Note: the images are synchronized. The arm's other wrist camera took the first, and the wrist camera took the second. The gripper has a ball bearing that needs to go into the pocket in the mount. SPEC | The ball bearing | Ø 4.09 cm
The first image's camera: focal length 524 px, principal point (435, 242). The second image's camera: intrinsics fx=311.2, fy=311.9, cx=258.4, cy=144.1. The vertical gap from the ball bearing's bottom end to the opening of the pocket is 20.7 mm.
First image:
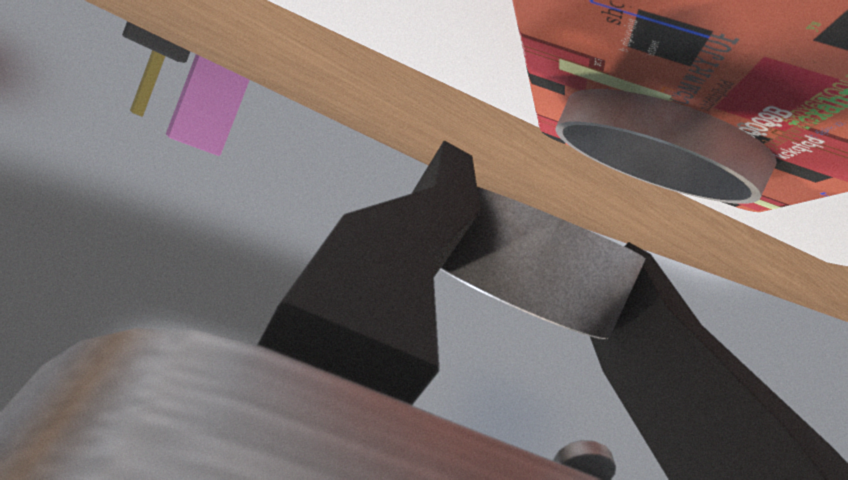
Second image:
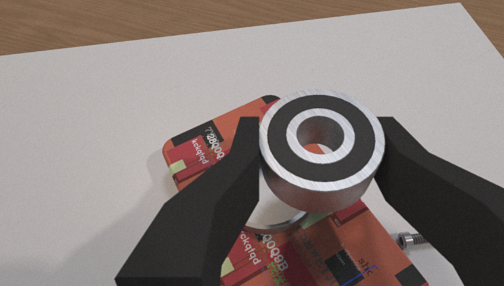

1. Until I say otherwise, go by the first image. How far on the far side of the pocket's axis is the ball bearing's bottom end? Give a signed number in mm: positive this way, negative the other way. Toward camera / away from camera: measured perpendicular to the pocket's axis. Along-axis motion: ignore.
-13
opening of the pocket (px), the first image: (650, 164)
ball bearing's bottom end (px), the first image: (547, 219)
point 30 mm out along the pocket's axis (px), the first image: (595, 287)
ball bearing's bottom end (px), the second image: (315, 161)
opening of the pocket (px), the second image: (266, 178)
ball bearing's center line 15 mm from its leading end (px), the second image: (319, 138)
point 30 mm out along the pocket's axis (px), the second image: (262, 139)
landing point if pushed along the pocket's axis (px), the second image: (311, 185)
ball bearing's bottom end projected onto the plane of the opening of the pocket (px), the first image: (588, 127)
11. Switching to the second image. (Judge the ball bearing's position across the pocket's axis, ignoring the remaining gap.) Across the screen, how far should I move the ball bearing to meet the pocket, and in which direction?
19 mm to the left
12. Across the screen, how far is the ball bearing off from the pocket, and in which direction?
19 mm to the right
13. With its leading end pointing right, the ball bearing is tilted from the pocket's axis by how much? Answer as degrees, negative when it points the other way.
0
